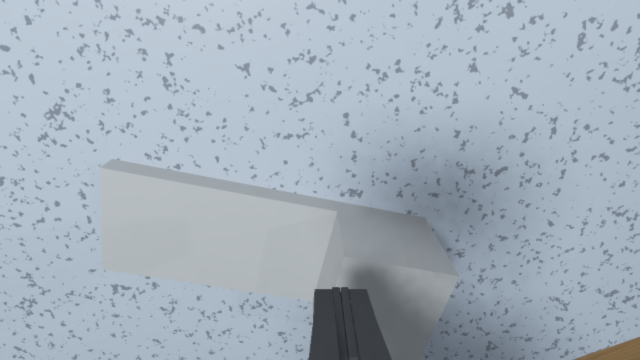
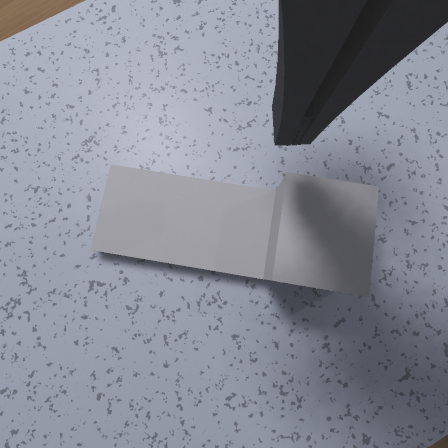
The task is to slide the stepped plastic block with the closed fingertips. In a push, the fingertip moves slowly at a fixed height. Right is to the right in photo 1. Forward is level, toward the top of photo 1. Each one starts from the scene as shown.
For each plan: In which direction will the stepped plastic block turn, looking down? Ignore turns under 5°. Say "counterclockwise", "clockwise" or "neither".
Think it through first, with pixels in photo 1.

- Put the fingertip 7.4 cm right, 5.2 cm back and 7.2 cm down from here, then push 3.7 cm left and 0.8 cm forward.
Center of mass: (318, 265)
Path: (461, 282) to (395, 271)
Looking along the push, its line passes 0.1 cm right of the center of mass.
That leaves almost no lever to turn it.
Answer: neither

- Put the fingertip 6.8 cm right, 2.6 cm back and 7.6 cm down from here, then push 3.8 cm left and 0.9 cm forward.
Center of mass: (318, 265)
Path: (456, 236) to (386, 223)
Looking along the push, its line passes 2.5 cm right of the center of mass.
Pushing on the right turns it counterclockwise.
Answer: counterclockwise

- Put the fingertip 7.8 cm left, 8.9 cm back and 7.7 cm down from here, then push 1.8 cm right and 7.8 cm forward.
Center of mass: (318, 265)
Path: (192, 331) to (206, 215)
Looking along the push, its line passes 5.9 cm left of the center of mass.
Pushing on the left turns it clockwise.
Answer: clockwise
